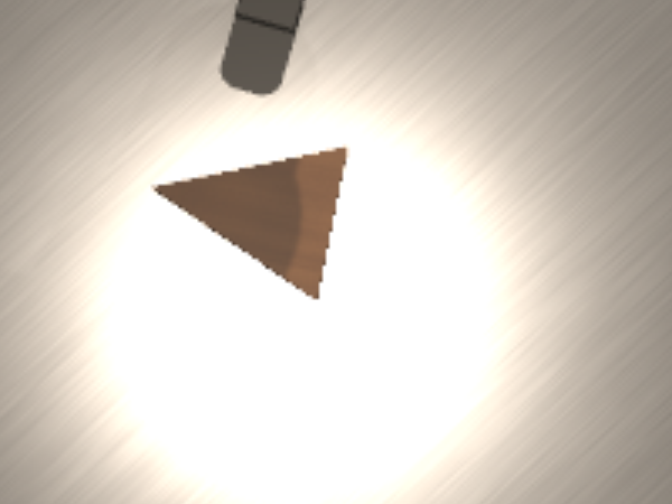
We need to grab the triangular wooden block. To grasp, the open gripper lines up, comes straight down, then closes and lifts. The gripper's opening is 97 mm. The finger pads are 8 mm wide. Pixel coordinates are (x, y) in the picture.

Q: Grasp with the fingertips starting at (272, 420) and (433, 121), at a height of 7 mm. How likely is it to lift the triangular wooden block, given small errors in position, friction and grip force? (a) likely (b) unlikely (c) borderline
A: b
